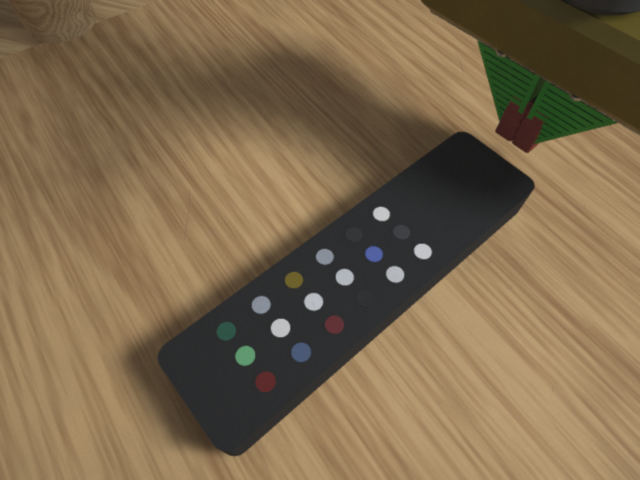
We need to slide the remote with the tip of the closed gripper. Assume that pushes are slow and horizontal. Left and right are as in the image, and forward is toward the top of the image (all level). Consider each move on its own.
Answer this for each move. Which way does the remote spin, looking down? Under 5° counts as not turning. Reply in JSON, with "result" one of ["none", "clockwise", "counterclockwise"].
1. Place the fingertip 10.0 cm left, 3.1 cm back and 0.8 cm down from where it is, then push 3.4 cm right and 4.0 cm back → {"result": "clockwise"}
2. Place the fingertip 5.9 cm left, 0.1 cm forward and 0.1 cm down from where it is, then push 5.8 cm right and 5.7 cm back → {"result": "clockwise"}
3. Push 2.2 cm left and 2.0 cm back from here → {"result": "none"}
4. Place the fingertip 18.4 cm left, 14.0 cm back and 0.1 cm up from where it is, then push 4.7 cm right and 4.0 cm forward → {"result": "none"}
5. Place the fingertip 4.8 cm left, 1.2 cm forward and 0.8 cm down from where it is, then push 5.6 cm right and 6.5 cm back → {"result": "clockwise"}
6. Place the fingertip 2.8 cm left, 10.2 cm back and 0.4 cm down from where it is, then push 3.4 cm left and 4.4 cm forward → {"result": "counterclockwise"}
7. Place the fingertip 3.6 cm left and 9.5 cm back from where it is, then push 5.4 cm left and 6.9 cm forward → {"result": "counterclockwise"}
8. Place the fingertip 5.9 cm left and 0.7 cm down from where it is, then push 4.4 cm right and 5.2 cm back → {"result": "clockwise"}
